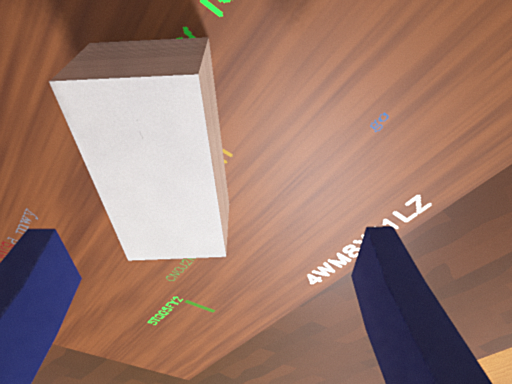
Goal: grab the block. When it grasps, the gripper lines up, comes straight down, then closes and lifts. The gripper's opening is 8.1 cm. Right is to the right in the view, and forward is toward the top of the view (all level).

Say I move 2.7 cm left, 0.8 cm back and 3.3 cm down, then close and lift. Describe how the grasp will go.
The fingers miss it, and close on air.

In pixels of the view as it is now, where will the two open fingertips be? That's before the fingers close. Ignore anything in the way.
(39, 199) and (260, 198)

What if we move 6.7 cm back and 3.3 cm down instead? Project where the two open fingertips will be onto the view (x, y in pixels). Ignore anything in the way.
(145, 290) and (314, 289)

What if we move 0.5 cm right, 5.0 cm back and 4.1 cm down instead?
(153, 254) and (327, 253)

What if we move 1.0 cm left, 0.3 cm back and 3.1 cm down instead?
(79, 192) and (308, 191)

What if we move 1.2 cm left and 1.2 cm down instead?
(43, 225) and (308, 223)

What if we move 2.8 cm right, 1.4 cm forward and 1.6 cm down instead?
(171, 180) and (447, 179)
